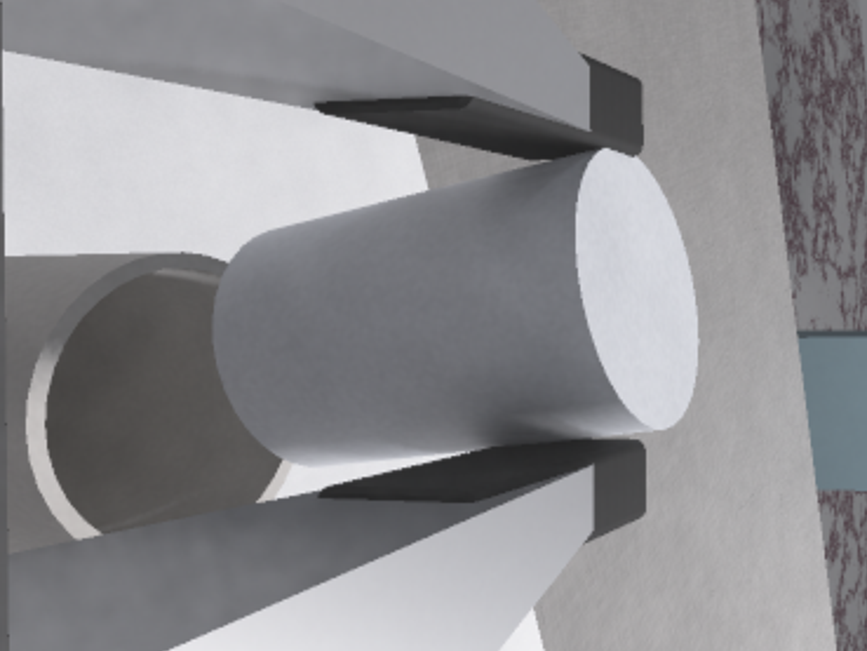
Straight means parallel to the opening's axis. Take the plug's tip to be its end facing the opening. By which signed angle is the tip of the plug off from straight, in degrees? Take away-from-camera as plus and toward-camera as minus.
-2°
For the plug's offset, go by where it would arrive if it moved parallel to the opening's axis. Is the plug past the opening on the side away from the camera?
Yes
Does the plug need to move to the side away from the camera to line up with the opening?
No
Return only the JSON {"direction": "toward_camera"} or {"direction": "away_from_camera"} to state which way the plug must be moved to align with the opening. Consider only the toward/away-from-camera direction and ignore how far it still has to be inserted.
{"direction": "toward_camera"}
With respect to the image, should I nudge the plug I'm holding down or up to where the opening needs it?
down
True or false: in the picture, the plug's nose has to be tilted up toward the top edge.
True
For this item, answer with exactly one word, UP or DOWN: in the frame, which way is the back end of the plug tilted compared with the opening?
UP
